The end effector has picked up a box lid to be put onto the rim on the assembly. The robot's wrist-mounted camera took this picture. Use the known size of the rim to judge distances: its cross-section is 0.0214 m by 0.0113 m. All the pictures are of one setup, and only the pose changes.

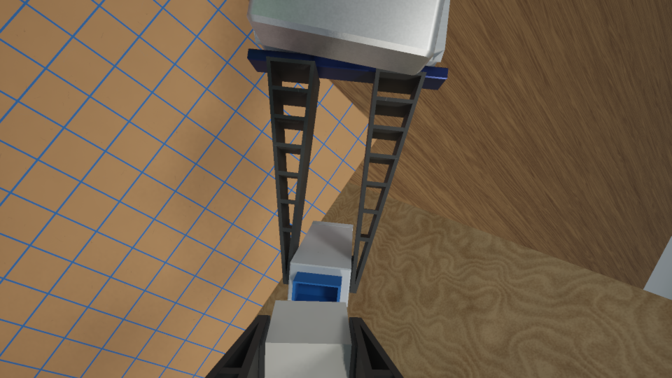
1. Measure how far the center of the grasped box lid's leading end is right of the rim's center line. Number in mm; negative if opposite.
0
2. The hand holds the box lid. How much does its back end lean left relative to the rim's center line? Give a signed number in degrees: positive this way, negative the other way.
-7
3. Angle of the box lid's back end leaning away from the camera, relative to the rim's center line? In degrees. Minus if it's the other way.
4
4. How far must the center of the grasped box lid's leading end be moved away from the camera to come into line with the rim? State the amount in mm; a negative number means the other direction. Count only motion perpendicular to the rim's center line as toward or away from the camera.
5
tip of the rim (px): (315, 295)
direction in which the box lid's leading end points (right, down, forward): [-0.05, -0.22, 0.97]

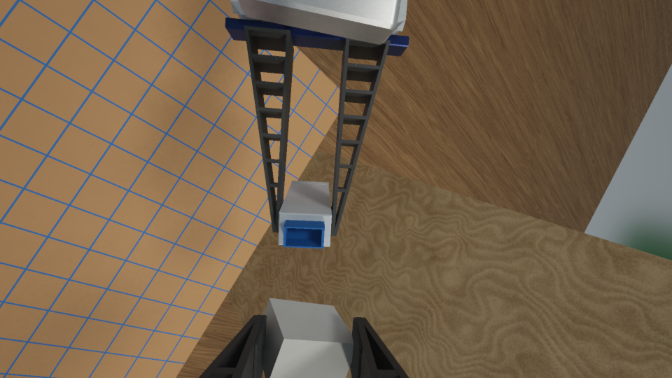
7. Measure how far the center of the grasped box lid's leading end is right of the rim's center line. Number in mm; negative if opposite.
1
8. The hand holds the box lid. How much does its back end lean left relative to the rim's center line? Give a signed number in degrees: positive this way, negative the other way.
-20
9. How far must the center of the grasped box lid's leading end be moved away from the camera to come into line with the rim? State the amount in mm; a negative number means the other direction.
-7
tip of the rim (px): (303, 237)
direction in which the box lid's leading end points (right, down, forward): [-0.38, -0.22, 0.90]
